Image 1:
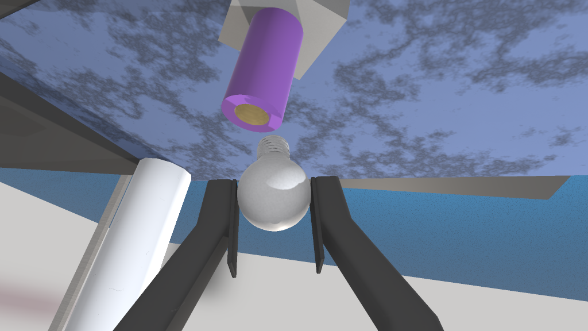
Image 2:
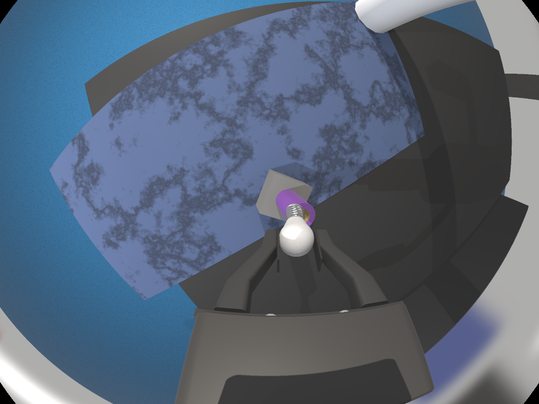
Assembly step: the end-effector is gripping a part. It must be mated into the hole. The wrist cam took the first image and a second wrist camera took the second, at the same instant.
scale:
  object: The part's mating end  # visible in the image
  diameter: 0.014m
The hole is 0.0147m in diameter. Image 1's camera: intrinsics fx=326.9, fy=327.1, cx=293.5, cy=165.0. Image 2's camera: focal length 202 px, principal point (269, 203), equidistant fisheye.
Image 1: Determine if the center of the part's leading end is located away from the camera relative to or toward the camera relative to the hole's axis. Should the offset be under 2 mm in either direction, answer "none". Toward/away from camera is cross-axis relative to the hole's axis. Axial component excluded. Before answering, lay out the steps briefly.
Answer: Image 1: leading end at (273, 147), hole at (251, 115)
Image 2: leading end at (294, 208), hole at (302, 216)
Let g be the gap along the axis, d the offset away from image 1's camera, and s the offset to the right in image 1
s ≈ 12.3 mm
In image 1 it looks 10.5 mm out along the axis: 0.84 g + 0.54 d - 0.03 s = 10.5
In image 2 it looks -9.4 mm out along the axis: 0.51 g - 0.52 d - 0.68 s = -9.4
Solving: g = 7.2 mm, d = 9.0 mm
Final answer: Away
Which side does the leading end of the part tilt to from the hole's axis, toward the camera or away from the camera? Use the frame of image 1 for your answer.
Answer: Away
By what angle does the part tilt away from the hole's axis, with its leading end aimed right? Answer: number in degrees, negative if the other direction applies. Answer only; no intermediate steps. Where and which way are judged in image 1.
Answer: -7
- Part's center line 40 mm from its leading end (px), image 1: (274, 212)
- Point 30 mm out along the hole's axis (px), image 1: (232, 180)
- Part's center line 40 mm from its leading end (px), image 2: (297, 250)
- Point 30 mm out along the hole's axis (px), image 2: (315, 230)
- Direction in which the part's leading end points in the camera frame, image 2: [0.02, -0.73, 0.69]
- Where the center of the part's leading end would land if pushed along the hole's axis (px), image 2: (291, 206)
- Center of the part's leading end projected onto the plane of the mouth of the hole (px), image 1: (276, 133)
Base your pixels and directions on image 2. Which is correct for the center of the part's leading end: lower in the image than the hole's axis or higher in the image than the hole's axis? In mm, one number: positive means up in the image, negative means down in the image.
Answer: 10.9
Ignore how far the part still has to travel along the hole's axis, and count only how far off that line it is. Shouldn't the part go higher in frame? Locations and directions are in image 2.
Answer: No
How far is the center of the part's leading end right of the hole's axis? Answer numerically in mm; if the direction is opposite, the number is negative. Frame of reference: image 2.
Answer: -10.7
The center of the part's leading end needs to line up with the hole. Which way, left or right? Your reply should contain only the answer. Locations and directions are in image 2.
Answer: Right
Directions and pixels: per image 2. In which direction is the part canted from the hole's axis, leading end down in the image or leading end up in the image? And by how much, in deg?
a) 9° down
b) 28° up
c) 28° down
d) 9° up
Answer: b
